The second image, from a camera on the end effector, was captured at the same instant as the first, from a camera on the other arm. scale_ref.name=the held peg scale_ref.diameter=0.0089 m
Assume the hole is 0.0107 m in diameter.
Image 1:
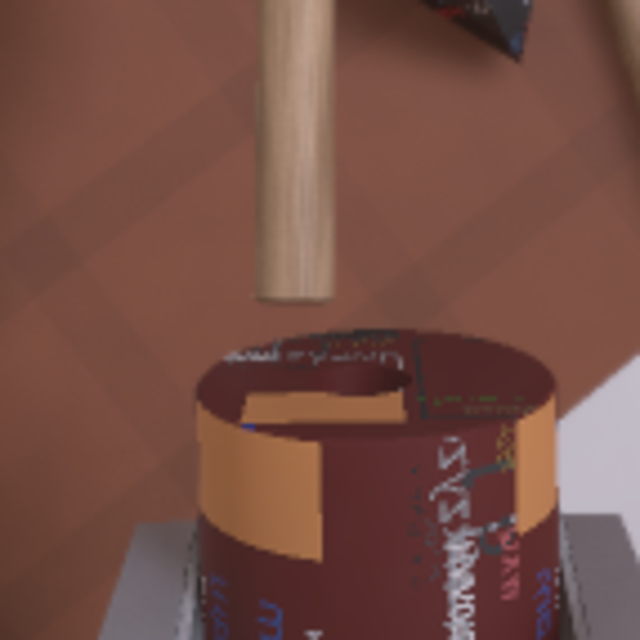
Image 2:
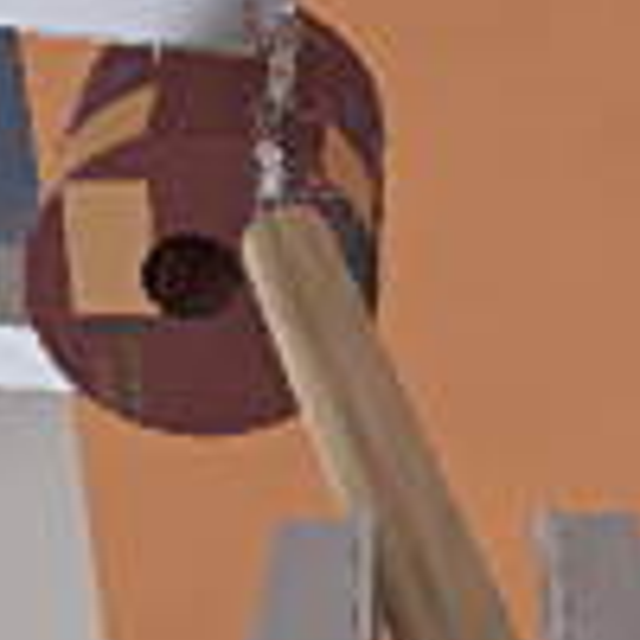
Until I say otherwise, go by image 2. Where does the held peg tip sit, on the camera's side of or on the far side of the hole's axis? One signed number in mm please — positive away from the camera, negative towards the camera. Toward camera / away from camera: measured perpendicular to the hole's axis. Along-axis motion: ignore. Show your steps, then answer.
Image 2: tip at [285, 240], hole at [191, 277]
Image 1: tip at [293, 303], hole at [361, 380]
Let g be the gap along the axis, d the offset away from image 2's camera, and s the offset to the right in image 2
s ≈ 8.9 mm
In image 2 it looks -5.2 mm out along the axis: 0.54 g + 0.84 d - 0.03 s = -5.2
In image 1 it looks 8.4 mm out along the axis: 0.95 g - 0.06 d + 0.29 s = 8.4
Solving: g = 5.5 mm, d = -9.4 mm
So: -9.4
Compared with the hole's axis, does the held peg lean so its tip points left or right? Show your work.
Tip at [285, 240]
50 mm back along its center line: [424, 567]
If it were straight, that would be at [241, 580]
The difference has a component of 178.6 px right
At about 12.88 px/mm, that's 178.6 / 12.88 = 13.9 mm
Its back end leans asin(13.9 / 50) = 16° that way, so its tip points left
So: Left
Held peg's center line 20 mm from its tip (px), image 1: [294, 125]
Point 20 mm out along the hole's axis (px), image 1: [356, 188]
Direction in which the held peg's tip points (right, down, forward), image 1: [0.00, 0.98, -0.21]
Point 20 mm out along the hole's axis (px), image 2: [167, 391]
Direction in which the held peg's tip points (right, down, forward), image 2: [-0.29, -0.34, 0.89]
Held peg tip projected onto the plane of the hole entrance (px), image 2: [289, 213]
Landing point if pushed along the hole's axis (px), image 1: [295, 352]
